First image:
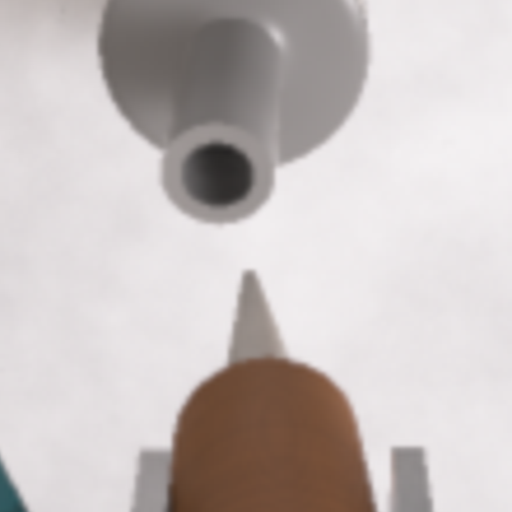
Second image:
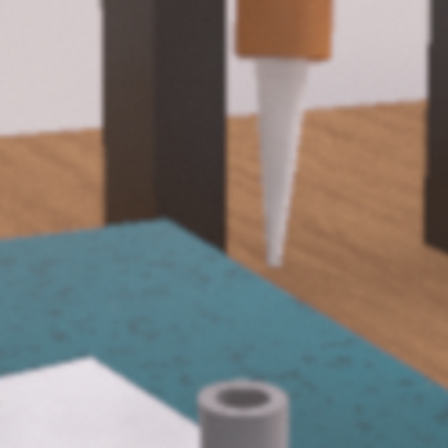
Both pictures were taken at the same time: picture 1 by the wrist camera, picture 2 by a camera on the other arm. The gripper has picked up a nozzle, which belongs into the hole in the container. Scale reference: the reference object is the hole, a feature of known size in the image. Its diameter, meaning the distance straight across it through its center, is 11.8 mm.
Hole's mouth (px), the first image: [217, 175]
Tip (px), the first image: [249, 276]
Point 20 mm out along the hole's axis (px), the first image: [208, 243]
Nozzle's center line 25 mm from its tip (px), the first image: [258, 363]
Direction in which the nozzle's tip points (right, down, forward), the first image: [-0.07, -0.28, 0.96]
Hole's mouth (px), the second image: [242, 397]
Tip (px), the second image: [273, 265]
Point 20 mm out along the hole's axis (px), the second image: [243, 304]
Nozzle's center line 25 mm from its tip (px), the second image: [278, 142]
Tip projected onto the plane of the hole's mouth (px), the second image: [272, 395]
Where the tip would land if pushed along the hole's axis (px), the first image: [257, 178]
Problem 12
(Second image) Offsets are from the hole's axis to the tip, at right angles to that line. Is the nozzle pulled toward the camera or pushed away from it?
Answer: pushed
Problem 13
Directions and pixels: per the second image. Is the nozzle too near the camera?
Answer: No
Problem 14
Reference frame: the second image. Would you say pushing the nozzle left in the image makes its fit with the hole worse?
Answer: No
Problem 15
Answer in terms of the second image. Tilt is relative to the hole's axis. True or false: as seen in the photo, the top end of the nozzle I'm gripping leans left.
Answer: False
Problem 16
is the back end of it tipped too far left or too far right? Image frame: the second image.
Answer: right
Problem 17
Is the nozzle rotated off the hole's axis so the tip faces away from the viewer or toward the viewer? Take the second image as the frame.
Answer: Toward
